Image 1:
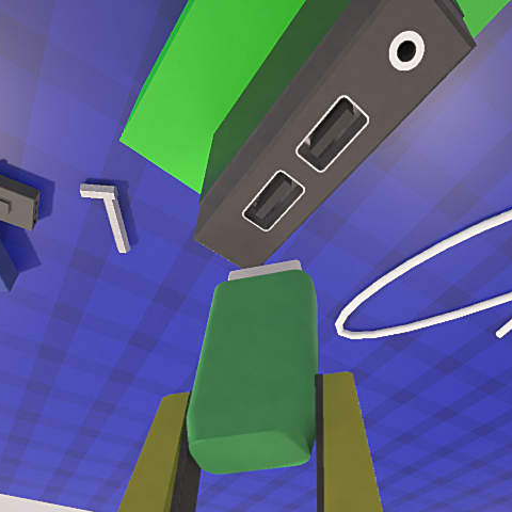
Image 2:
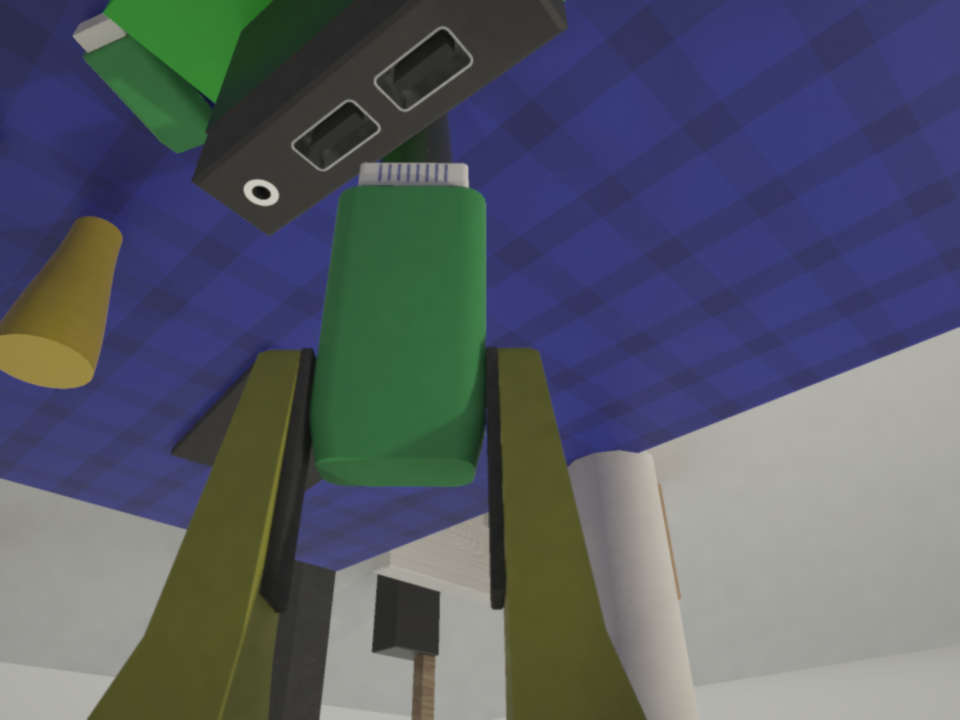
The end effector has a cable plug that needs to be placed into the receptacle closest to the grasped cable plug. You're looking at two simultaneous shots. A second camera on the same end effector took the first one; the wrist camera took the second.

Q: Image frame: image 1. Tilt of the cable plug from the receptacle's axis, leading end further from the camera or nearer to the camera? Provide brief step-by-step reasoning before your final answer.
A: If it were straight, the cable plug would be seen about 42° from end-on
It's seen about 36° from end-on
Its tail end leans 42 - 36 = 6° nearer to the camera, so its leading end points further from the camera
Final answer: further
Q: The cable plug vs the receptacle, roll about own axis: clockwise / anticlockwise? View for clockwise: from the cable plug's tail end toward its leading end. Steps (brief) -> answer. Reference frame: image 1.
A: Across its leading end, its midline runs from (233, 284) to (302, 273)
Matched to the receptacle, that would run from (247, 300) to (290, 255)
So it's rolled about 38° clockwise
Final answer: clockwise
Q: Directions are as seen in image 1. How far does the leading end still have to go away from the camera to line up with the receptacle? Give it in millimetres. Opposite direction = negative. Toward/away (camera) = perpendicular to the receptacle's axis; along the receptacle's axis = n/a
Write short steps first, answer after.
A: Image 1: leading end at (268, 279), receptacle at (272, 202)
Image 2: leading end at (415, 179), receptacle at (422, 71)
Let g be the gap along the axis, d the offset away from image 1's camera, and s the offset to the right in image 1
s ≈ 0.0 mm
In image 1 it looks 16.6 mm out along the axis: 0.55 g + 0.83 d = 16.6
In image 2 it looks 15.9 mm out along the axis: 0.53 g - 0.83 d - 0.17 s = 15.9
Solving: g = 30.1 mm, d = 0.1 mm
Final answer: -0.1
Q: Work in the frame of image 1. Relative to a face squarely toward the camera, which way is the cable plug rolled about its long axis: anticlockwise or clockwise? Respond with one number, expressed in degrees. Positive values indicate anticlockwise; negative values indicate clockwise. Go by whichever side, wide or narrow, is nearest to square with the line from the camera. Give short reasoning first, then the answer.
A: Across its leading end, its midline runs from (233, 284) to (302, 273)
Square to the camera, that would run from (231, 274) to (303, 283)
So it's rolled about 20° anticlockwise
Final answer: 20
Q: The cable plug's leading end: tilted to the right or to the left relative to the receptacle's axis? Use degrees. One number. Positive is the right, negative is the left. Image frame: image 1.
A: 1
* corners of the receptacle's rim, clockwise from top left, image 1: (279, 169), (305, 189), (266, 231), (242, 214)
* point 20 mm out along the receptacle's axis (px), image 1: (269, 251)
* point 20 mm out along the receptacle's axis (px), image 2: (418, 140)
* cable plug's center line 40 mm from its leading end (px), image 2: (400, 412)
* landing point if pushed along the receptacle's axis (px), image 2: (422, 71)
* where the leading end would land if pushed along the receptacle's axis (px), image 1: (273, 202)
